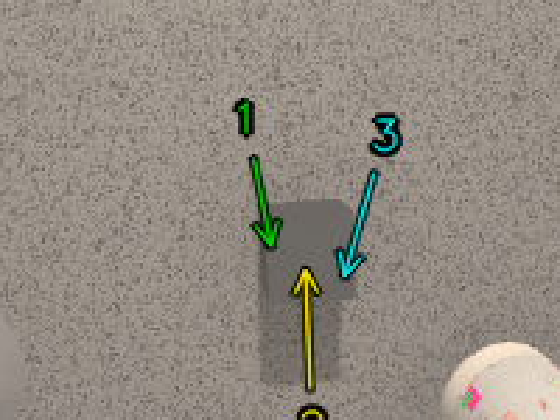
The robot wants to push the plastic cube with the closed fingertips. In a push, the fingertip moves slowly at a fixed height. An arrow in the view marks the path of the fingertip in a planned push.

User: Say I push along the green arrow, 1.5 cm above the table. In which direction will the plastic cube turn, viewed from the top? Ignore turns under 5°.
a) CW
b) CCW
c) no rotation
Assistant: b
